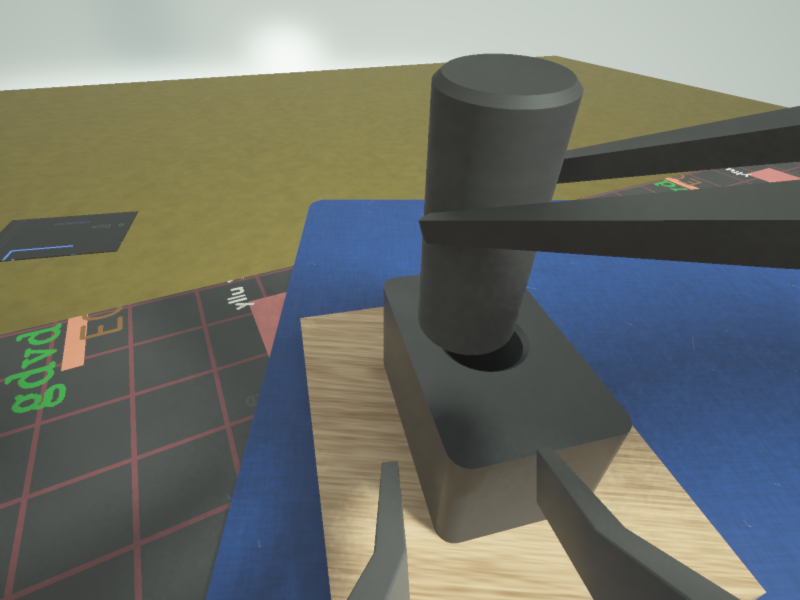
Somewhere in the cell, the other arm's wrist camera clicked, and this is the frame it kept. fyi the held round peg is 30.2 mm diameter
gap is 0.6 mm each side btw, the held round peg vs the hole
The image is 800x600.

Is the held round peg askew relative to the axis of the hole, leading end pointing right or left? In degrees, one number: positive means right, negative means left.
-1
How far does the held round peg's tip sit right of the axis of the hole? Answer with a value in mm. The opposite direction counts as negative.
-7
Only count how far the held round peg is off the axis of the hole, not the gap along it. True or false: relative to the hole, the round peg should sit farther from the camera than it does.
True
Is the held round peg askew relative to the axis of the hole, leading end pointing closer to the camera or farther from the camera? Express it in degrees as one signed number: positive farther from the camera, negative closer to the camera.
+6
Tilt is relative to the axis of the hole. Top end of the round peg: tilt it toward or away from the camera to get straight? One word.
away
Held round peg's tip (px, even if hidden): [465, 321]
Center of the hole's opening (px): [483, 338]
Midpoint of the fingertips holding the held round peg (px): [452, 201]
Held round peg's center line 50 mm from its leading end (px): [489, 175]
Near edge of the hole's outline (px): [478, 366]
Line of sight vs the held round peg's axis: 44 degrees
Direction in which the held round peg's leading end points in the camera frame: [-0.01, 0.72, 0.69]
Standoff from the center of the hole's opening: 25 mm
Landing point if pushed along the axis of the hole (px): [456, 375]
